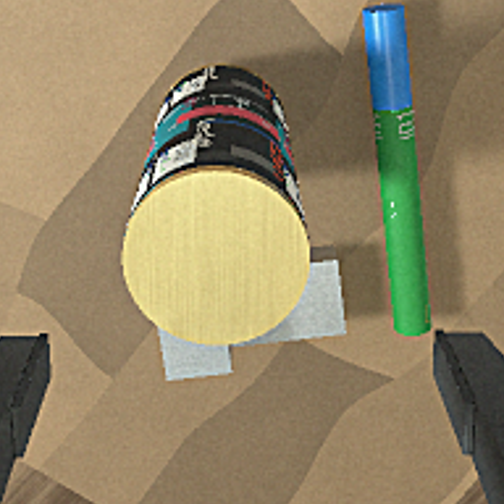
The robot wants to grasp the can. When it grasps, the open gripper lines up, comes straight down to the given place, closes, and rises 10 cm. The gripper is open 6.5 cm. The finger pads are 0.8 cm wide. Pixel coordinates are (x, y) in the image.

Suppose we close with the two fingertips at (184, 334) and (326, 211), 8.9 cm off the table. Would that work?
No.
